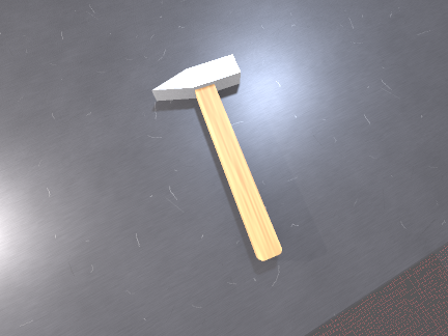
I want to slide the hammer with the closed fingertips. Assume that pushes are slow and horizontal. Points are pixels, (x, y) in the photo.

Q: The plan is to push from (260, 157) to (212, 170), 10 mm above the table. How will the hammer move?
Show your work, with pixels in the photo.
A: In the photo, it goes mostly left.
The center of mass is at (207, 88).
The push's line passes below the center of mass.
Pushing left, below the center of mass, turns it clockwise.
Answer: It slides, and turns clockwise by about 20° (seen from above).
